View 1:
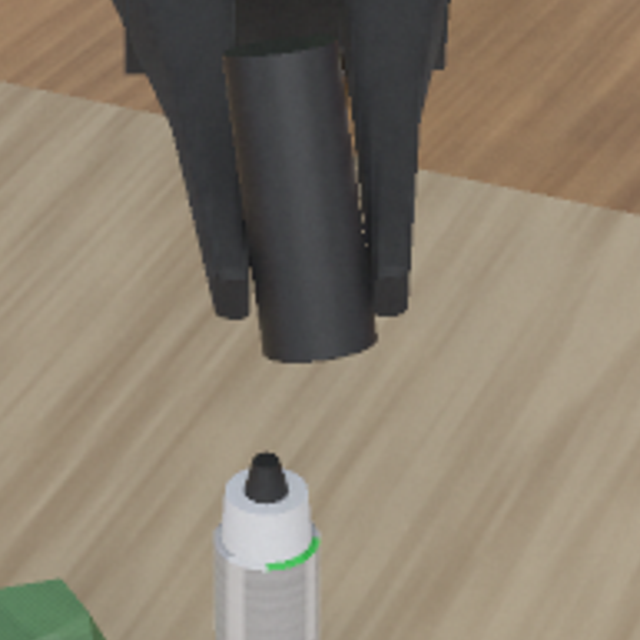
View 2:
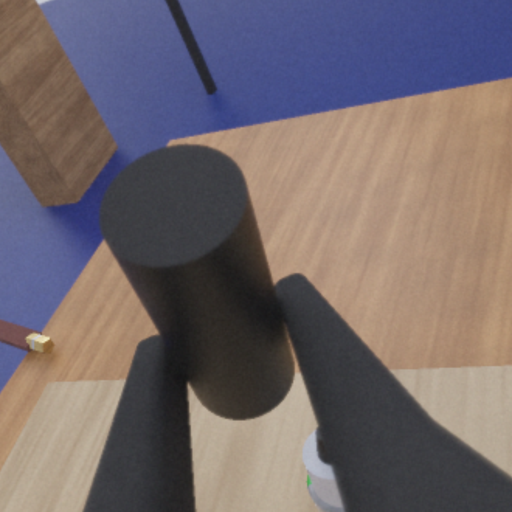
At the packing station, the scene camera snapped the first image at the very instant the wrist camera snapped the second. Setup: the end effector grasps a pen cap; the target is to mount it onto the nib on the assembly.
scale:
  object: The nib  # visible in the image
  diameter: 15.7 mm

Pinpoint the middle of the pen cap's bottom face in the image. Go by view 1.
(320, 348)
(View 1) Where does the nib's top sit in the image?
(266, 460)
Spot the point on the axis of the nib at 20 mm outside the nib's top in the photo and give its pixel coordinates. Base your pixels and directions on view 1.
(265, 360)
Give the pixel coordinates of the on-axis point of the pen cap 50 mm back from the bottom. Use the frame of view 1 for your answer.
(280, 51)
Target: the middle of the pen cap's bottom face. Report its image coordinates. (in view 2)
(242, 371)
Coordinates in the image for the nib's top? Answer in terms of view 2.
(326, 431)
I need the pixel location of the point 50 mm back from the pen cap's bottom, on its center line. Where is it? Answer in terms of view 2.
(173, 206)
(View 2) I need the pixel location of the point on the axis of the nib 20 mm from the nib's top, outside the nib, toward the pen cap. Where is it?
(294, 365)
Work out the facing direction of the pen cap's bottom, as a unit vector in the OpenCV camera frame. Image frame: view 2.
[0.26, 0.52, 0.82]
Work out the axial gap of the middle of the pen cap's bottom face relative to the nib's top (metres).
0.0228 m
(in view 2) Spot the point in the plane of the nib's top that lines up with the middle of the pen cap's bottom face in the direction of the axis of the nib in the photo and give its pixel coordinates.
(283, 443)
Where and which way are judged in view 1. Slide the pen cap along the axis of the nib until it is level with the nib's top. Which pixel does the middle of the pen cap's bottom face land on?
(320, 462)
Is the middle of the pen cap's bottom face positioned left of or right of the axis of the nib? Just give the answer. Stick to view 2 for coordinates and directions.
left
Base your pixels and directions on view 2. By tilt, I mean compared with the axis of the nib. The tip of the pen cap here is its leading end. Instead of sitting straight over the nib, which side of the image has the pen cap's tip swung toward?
Left
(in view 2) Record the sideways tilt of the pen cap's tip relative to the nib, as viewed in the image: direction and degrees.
Left, 4°
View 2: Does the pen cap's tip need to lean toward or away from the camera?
It needs to lean toward the camera.
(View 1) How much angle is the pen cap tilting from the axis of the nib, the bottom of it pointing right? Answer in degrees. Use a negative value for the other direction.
7
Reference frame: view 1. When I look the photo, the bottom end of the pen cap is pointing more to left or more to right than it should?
right
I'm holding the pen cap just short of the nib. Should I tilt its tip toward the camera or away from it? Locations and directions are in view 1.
Away from the camera.
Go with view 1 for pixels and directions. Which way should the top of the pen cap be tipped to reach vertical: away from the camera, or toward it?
toward
